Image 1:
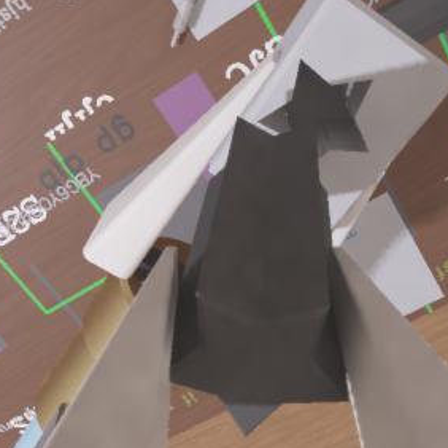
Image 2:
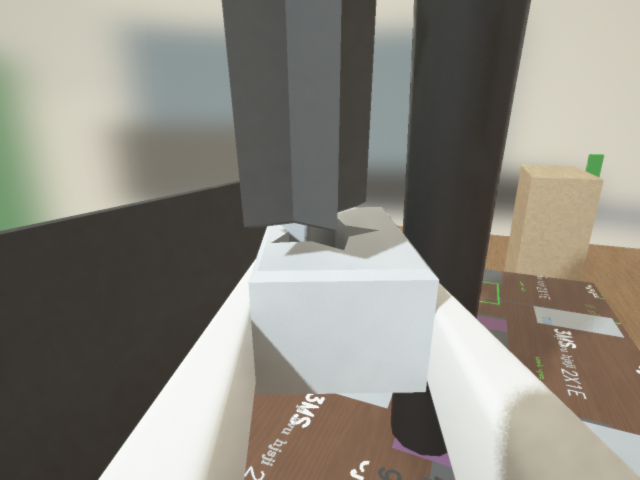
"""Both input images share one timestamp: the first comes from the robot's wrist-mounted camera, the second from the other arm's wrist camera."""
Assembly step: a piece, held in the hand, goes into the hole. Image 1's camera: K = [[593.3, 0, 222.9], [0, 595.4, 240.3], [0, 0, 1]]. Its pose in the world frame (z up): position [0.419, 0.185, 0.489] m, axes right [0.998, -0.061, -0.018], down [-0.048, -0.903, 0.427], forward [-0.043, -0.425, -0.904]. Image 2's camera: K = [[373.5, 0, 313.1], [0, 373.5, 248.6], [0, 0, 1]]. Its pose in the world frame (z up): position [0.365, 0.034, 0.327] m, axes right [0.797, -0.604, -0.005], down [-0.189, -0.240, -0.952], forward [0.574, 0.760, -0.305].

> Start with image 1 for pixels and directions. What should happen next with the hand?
Tilt the piece's rear end 4° right and 4° towards the camera, pivoting on its leading end. Roll it 11° clockwise, as seen from its rear end. Move the piece 18.7 mm right and 8.2 mm towards the camera. Then guide it straight in.
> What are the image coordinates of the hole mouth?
(319, 119)
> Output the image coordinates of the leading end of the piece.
(270, 166)
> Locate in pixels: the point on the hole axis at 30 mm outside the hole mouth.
(329, 148)
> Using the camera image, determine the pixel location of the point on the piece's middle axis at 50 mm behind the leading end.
(263, 250)
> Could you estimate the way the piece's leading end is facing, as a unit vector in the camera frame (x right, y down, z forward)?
[0.10, -0.53, 0.84]
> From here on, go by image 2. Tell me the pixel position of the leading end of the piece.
(299, 210)
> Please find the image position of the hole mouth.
(321, 231)
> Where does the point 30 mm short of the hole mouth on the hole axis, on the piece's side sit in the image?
(320, 143)
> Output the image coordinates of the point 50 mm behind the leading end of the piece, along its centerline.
(293, 12)
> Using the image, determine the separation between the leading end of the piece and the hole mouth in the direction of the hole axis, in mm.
12.6 mm
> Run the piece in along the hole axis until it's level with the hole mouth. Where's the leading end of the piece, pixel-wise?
(300, 250)
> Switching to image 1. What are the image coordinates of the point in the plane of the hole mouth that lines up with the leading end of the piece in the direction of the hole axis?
(269, 154)
